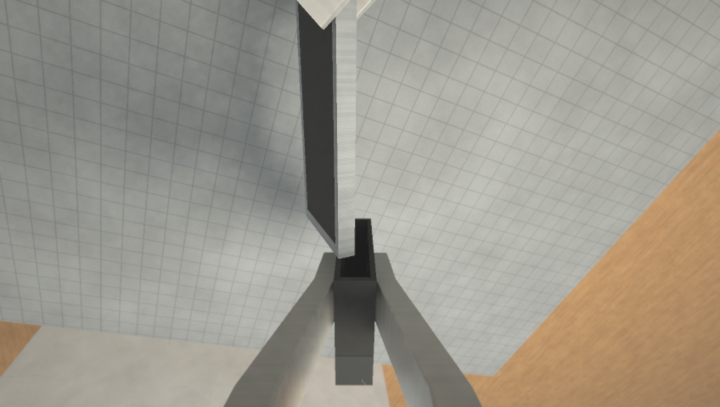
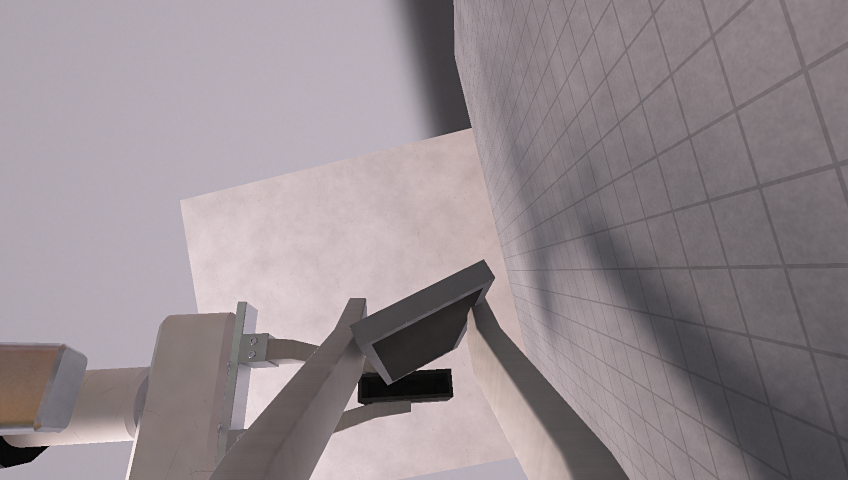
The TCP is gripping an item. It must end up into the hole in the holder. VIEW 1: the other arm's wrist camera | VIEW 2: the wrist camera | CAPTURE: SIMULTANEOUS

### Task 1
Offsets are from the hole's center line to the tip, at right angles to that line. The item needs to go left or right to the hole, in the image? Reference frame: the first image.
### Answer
Right
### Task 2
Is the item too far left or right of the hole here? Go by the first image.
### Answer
left
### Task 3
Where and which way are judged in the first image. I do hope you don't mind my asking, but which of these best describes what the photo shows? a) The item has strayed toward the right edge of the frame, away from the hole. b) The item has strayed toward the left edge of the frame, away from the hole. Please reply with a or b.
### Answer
b
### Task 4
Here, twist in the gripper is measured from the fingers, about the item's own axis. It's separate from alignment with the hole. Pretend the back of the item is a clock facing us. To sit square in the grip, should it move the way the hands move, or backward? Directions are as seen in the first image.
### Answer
It should move the way the hands move, 27°.
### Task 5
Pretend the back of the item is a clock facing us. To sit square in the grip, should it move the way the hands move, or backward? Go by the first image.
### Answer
It should move the way the hands move, 27°.
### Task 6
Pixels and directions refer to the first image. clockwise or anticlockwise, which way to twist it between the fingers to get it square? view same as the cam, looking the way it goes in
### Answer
clockwise
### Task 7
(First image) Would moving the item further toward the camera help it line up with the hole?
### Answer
Yes
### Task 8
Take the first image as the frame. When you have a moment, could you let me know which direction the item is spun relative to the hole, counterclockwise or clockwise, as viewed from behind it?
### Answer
Counterclockwise
